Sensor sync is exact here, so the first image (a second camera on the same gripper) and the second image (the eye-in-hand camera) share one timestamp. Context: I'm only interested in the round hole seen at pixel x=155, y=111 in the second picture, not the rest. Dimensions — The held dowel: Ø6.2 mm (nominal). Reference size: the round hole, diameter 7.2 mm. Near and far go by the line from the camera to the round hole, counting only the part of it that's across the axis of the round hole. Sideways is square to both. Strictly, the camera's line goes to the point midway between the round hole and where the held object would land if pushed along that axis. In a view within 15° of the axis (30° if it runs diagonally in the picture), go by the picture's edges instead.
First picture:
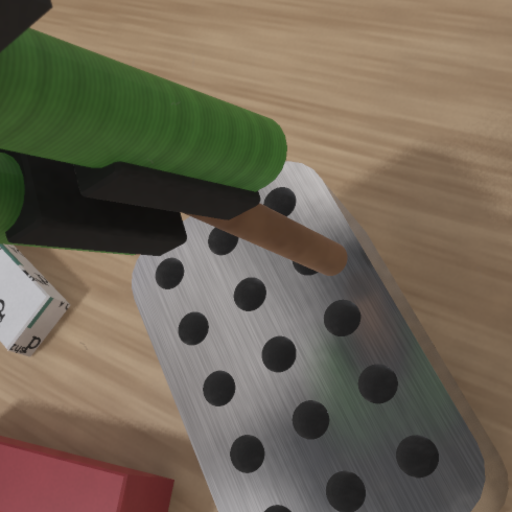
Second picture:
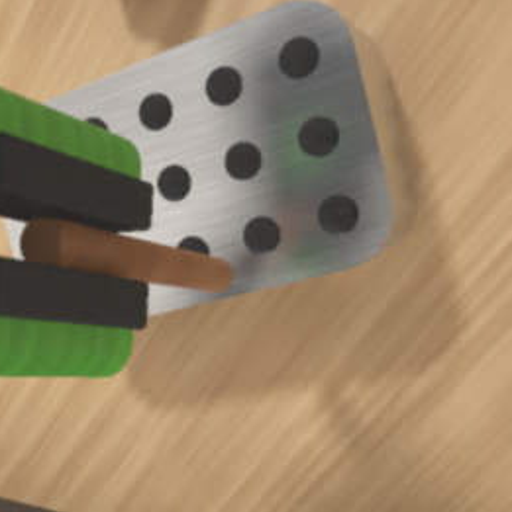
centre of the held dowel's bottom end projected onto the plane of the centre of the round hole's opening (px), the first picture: (346, 273)

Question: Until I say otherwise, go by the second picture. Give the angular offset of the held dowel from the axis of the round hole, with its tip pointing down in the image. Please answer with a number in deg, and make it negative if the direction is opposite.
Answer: 10

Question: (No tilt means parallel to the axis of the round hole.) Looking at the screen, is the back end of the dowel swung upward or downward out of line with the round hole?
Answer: upward
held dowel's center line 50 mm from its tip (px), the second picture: (81, 249)
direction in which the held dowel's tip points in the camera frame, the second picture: [0.49, 0.00, 0.87]
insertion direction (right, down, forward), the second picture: [0.48, -0.18, 0.86]

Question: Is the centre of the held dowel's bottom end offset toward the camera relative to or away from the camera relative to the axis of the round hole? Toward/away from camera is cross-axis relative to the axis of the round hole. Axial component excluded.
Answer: toward

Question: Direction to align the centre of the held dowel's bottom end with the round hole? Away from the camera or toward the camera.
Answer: away
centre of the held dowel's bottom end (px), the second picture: (217, 275)
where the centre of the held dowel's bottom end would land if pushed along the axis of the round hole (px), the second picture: (233, 269)
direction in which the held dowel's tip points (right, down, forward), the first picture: [0.63, 0.22, 0.75]
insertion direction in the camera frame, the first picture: [0.48, 0.29, 0.83]
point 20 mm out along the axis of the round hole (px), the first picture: (171, 371)
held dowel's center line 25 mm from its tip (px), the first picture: (258, 224)
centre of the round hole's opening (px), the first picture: (219, 388)
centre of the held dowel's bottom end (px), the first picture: (332, 259)
